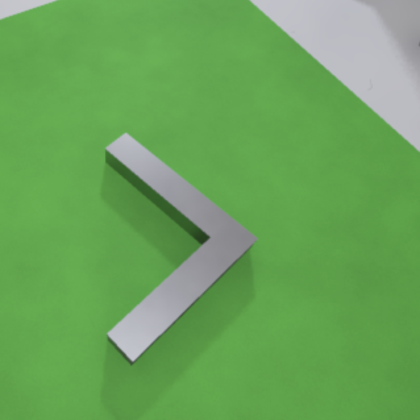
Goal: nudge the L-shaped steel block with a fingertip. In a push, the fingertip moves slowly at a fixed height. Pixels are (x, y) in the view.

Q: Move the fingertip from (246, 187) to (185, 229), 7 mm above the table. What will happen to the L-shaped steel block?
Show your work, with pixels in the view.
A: In the view, it goes mostly left.
The center of mass is at (173, 237).
The push's line passes through the center of mass.
Pushing left, through the center of mass, slides it with almost no turn.
Answer: It slides along with almost no turn.
